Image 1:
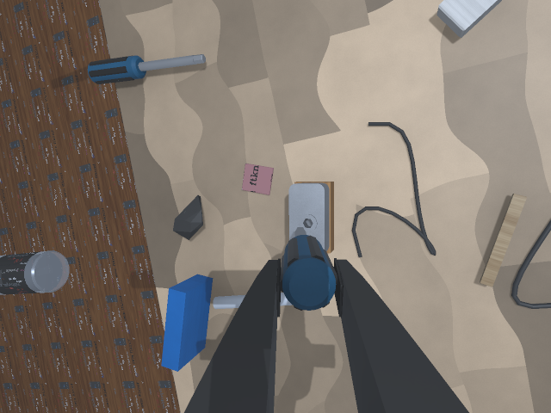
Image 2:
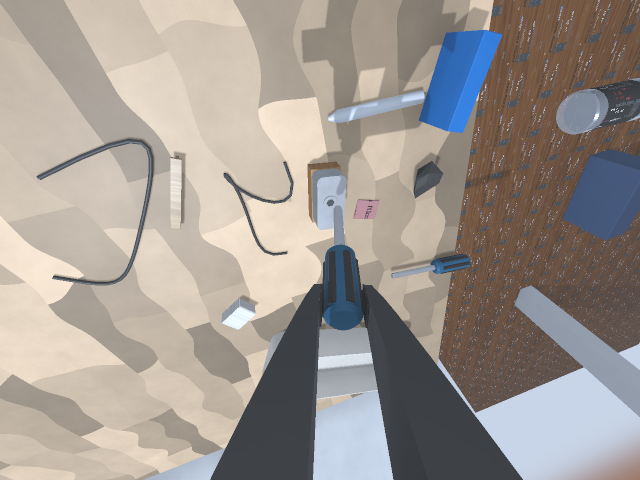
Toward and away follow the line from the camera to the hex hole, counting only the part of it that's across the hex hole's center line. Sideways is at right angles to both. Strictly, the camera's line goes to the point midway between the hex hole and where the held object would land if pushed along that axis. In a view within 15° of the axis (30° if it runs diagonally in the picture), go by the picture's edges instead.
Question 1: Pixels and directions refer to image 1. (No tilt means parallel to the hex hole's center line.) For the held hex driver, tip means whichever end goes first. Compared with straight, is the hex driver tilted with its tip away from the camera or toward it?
It's tilted with its tip away from the camera.

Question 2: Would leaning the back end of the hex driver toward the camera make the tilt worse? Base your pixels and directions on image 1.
Yes

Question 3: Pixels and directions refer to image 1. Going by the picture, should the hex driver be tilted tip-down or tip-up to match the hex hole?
tip-down

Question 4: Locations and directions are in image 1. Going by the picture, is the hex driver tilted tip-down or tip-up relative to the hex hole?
tip-up

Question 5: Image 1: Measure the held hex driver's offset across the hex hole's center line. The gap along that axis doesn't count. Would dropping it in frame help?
No

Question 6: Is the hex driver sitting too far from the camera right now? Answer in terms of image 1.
Yes

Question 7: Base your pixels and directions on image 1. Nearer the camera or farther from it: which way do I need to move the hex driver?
Nearer the camera.
